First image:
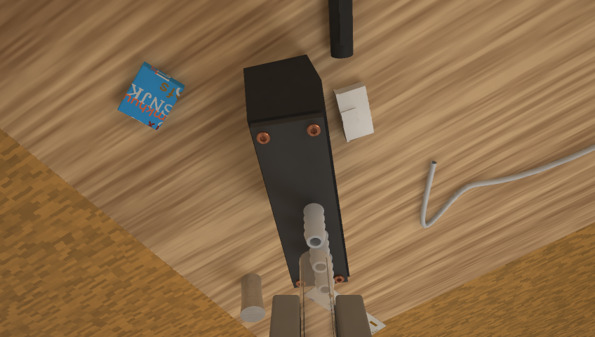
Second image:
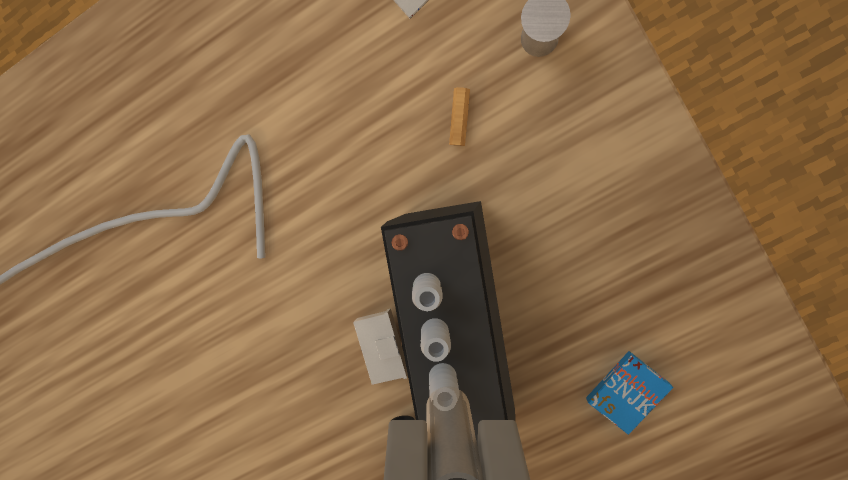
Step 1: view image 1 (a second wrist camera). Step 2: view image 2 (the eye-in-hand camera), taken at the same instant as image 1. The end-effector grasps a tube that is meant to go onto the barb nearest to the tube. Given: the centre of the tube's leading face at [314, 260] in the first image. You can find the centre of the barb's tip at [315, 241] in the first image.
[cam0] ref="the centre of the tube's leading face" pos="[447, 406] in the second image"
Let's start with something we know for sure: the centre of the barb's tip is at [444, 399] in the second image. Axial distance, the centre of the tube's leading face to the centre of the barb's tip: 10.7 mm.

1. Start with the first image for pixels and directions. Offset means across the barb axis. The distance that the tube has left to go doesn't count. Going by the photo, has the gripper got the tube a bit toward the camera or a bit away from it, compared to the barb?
A bit away from the camera, 2 mm.
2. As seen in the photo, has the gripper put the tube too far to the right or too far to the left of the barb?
It has put it too far to the left.
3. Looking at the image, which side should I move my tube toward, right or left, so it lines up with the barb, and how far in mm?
Right, 1 mm
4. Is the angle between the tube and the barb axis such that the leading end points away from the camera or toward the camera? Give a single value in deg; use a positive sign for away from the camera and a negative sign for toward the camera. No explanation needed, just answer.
+3
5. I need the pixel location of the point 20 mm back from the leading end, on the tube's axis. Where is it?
[316, 293]
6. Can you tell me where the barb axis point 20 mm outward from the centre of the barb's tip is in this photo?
[317, 273]
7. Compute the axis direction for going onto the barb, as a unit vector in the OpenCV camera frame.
[0.00, -0.56, 0.83]
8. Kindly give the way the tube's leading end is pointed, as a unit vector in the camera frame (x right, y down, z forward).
[0.00, -0.52, 0.85]
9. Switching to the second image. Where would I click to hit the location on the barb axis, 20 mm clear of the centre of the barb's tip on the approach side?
[447, 423]
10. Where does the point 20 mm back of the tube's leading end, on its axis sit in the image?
[450, 435]
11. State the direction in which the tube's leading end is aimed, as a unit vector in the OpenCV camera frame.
[0.00, -0.15, 0.99]
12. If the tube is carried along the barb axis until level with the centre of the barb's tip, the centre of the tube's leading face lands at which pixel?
[446, 394]
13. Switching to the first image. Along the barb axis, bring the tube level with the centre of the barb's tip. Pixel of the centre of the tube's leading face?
[314, 244]
